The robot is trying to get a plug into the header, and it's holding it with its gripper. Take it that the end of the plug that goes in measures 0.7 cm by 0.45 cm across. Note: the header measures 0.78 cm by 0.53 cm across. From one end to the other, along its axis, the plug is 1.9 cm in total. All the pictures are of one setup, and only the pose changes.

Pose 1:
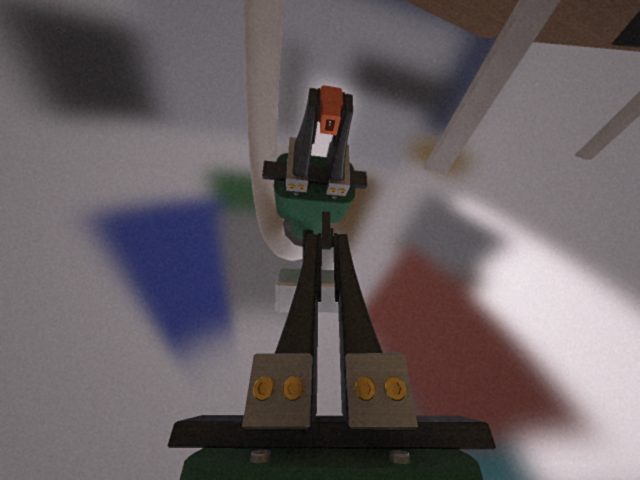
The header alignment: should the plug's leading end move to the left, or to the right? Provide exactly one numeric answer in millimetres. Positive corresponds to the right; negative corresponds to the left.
+2

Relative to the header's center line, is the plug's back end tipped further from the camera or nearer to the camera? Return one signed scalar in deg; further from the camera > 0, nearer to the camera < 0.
+1

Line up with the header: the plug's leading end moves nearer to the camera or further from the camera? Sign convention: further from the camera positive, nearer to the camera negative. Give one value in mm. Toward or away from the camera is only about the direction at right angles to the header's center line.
-9
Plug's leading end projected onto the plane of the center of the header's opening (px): (326, 137)

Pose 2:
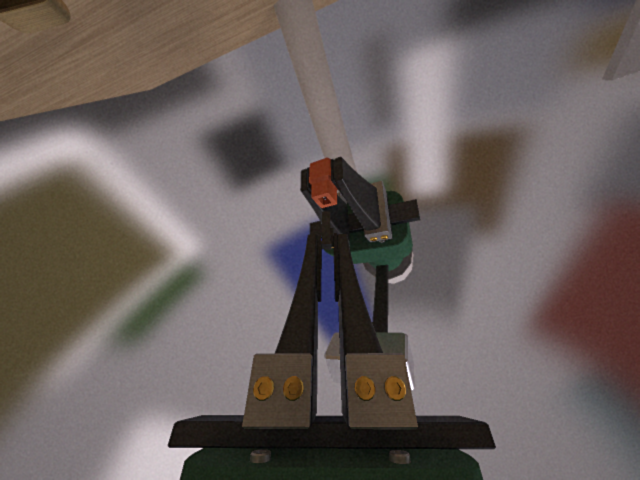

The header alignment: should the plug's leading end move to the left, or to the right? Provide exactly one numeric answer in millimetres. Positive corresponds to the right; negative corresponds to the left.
-1

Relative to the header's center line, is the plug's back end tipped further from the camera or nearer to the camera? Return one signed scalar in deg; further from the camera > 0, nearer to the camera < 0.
+1

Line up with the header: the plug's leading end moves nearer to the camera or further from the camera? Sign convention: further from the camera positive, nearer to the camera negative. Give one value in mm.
+1
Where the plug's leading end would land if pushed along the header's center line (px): (326, 199)

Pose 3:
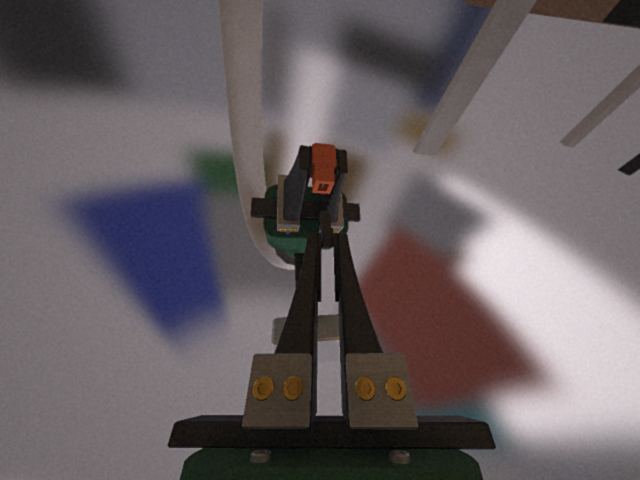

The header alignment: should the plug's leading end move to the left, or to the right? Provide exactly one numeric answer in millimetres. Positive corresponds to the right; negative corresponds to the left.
0

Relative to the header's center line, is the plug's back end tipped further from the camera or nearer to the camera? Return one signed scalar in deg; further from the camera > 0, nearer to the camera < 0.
+7

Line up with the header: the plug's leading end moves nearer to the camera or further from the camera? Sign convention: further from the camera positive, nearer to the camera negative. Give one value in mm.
+1
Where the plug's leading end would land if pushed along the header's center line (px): (323, 186)
